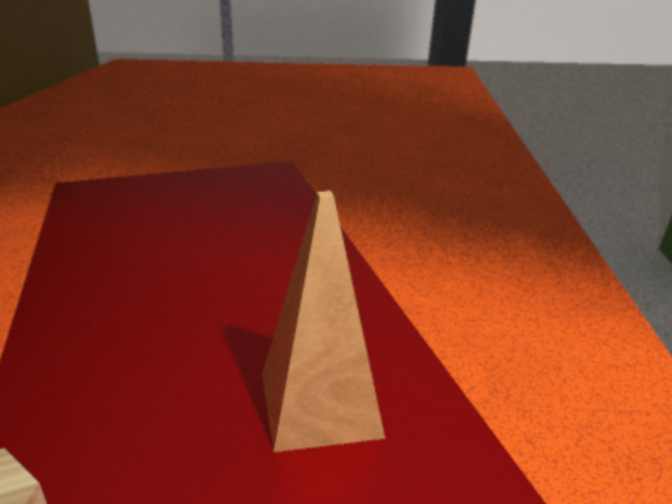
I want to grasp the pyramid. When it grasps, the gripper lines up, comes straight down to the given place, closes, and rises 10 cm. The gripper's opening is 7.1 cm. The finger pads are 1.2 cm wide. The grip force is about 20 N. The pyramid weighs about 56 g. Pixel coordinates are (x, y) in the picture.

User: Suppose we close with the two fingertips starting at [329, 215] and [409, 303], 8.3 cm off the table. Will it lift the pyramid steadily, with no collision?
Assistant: No.
